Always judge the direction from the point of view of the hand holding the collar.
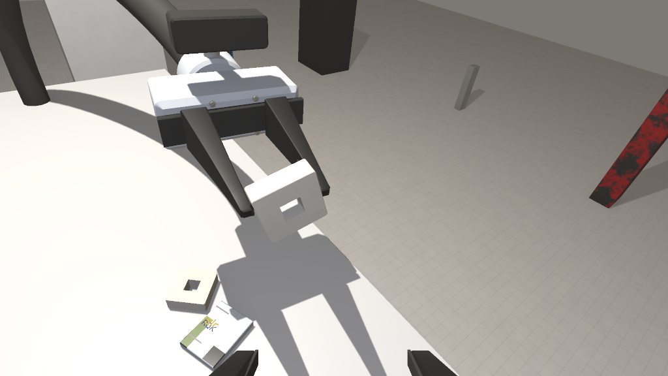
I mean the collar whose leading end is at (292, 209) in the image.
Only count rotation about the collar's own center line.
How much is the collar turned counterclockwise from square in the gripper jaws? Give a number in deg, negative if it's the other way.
-17
